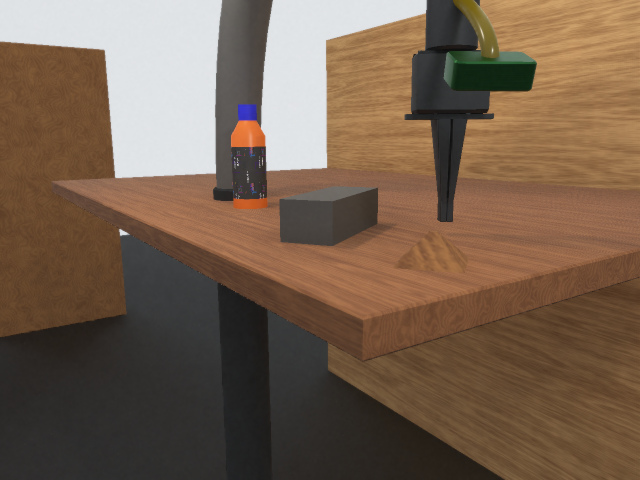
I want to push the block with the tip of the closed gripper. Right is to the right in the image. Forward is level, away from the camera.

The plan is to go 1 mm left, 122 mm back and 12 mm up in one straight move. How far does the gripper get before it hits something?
All the way
